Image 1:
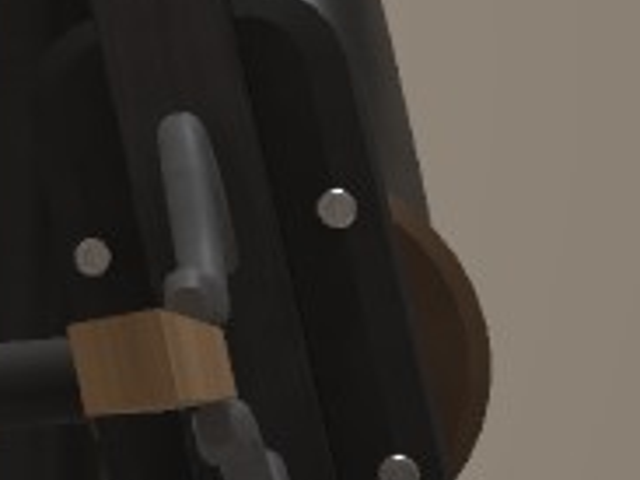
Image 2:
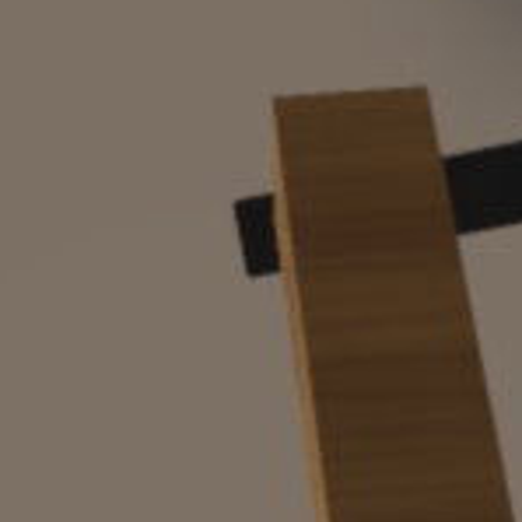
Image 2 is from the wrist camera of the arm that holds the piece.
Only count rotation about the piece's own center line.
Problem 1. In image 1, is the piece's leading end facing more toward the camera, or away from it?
Toward
